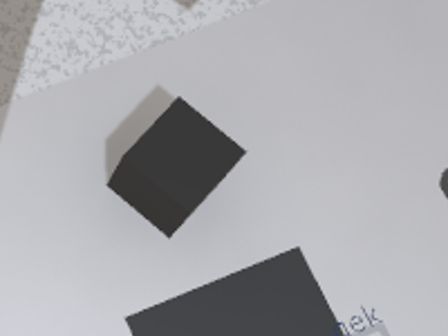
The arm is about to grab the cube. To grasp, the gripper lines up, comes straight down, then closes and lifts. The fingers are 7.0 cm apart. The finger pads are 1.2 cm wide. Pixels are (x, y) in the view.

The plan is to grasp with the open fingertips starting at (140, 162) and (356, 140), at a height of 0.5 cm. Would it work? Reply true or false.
false
